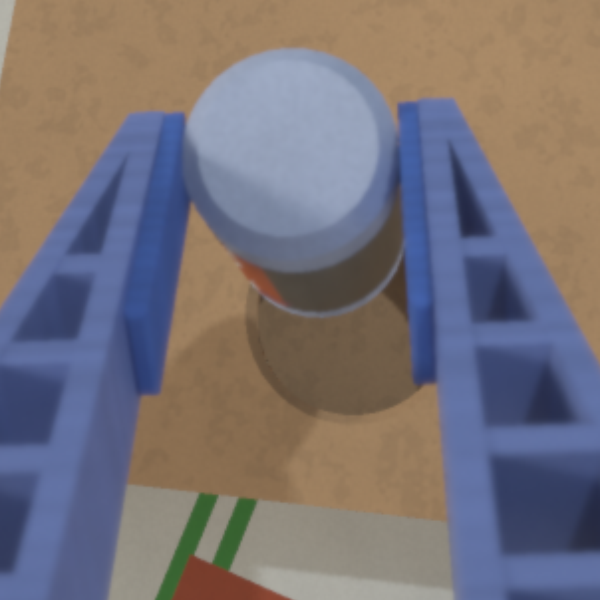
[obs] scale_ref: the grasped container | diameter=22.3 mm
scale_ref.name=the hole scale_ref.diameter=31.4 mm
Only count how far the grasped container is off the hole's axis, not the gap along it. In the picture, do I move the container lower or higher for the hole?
Move it lower in the picture.

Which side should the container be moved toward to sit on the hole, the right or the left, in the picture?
right

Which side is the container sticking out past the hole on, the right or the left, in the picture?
left

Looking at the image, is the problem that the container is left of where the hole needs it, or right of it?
It's left of it.
